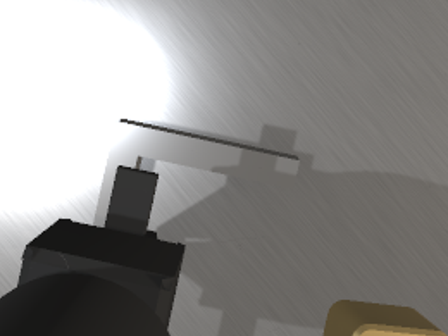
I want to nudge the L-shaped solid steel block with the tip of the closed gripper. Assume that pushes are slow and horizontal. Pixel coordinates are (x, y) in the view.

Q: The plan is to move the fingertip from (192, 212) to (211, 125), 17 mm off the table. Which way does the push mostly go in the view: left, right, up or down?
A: up

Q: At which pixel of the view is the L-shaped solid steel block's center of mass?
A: (172, 171)

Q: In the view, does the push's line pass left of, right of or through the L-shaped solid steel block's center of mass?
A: Right of it

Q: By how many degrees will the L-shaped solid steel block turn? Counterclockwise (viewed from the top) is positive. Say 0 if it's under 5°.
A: 23
